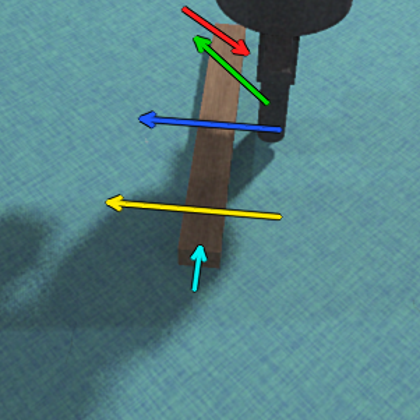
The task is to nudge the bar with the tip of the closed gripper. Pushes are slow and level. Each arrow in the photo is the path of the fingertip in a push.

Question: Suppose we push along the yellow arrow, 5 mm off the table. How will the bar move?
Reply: It slides, and turns clockwise by about 35° (seen from above).
